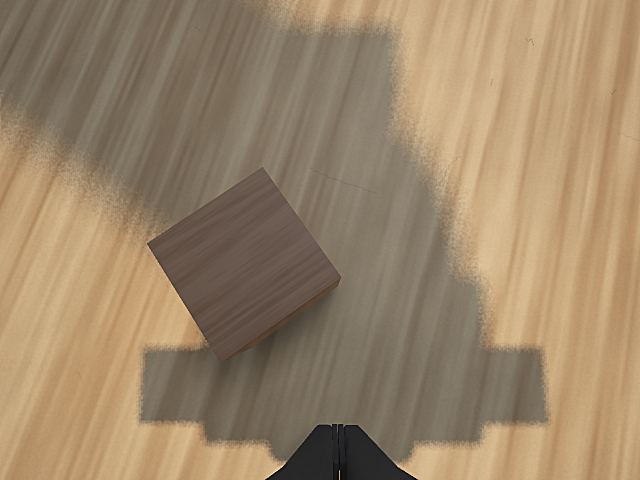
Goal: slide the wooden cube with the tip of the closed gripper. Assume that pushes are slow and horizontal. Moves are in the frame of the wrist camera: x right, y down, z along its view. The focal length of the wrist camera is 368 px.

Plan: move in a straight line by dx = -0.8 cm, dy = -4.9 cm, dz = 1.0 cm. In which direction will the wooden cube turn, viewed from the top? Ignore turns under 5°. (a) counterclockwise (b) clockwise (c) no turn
a
